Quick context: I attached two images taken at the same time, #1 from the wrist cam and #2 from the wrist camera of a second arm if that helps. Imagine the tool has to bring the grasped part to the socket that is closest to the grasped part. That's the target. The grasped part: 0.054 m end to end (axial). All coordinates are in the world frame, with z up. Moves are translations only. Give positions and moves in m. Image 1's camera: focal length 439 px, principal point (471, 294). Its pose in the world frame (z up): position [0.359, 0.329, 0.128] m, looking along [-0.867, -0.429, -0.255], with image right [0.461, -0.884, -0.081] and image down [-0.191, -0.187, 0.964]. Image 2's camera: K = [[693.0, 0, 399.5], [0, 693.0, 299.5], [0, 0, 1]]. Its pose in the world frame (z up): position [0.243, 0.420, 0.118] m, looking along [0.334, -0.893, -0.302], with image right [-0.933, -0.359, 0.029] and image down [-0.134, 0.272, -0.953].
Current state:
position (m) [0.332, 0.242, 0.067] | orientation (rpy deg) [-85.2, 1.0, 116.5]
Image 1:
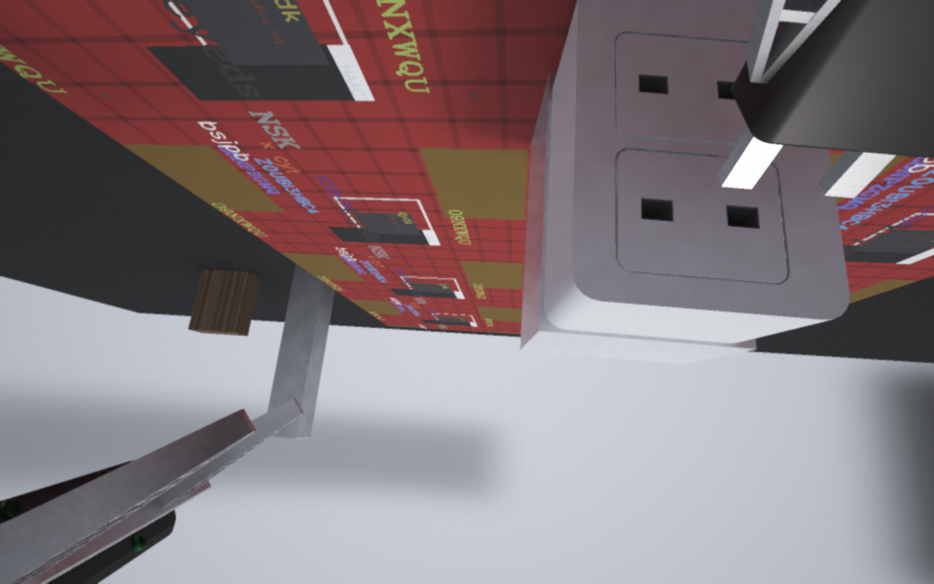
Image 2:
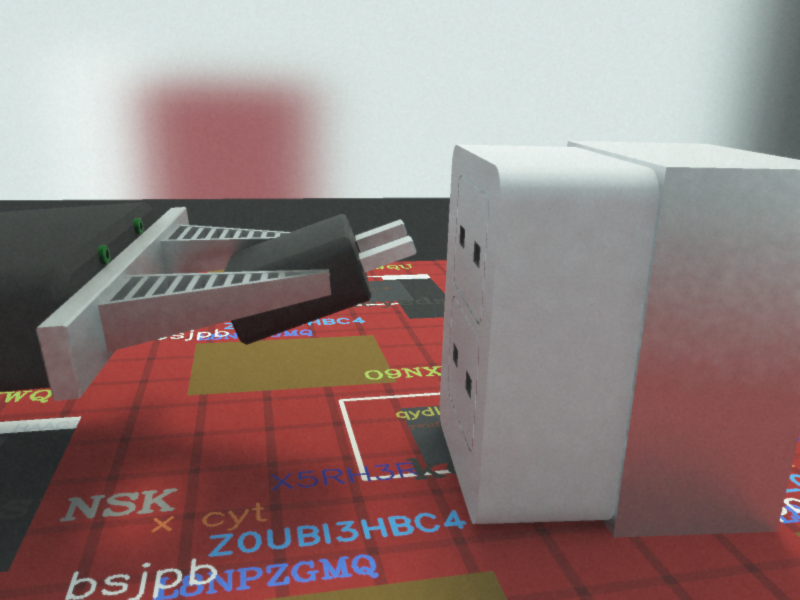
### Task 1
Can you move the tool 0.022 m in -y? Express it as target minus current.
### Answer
[0.000, -0.022, 0.000]
